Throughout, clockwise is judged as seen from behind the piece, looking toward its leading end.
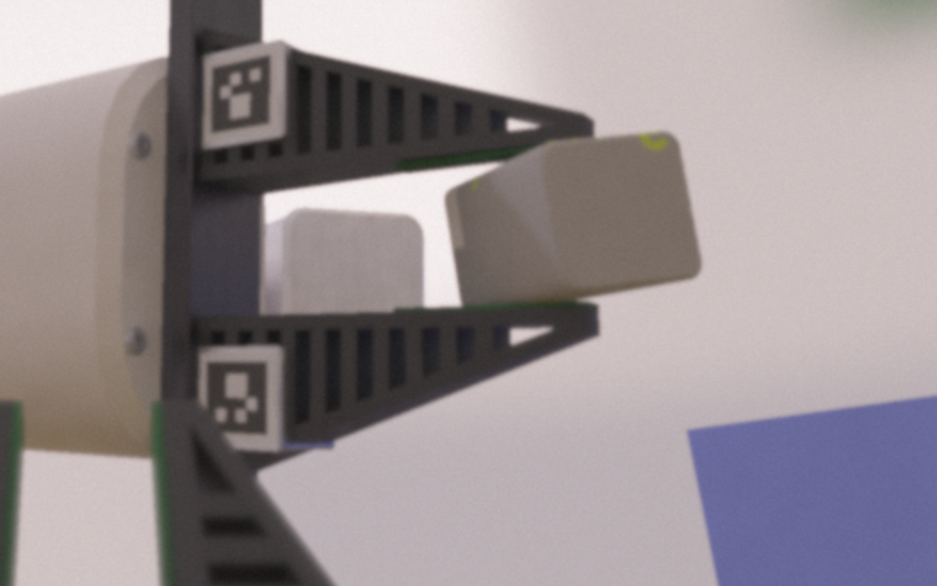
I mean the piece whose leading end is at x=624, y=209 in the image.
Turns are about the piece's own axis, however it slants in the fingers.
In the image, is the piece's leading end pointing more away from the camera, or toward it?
toward
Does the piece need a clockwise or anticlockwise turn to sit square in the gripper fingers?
anticlockwise
